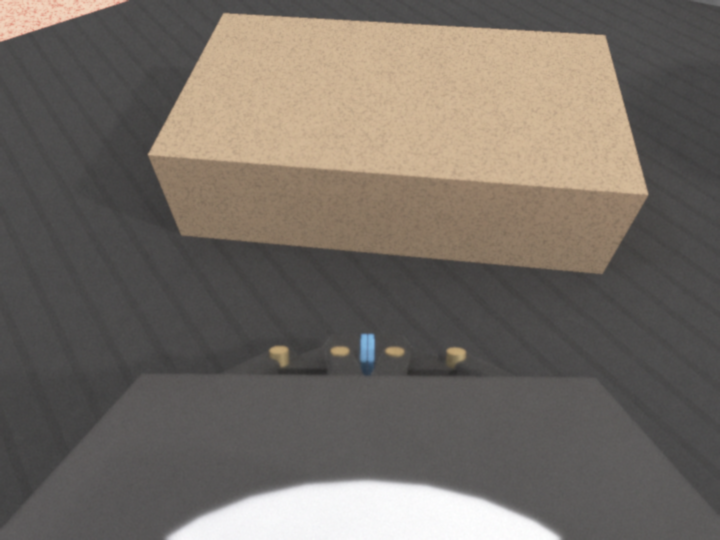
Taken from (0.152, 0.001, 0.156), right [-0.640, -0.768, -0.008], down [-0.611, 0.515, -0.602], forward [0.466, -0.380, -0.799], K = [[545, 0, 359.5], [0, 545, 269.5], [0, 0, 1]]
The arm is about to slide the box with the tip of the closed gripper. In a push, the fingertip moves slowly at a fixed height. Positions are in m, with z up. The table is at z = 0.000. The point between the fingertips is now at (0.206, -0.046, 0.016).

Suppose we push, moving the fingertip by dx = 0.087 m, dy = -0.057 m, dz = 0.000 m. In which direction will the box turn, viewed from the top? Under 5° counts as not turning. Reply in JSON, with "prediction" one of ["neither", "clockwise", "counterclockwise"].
{"prediction": "clockwise"}
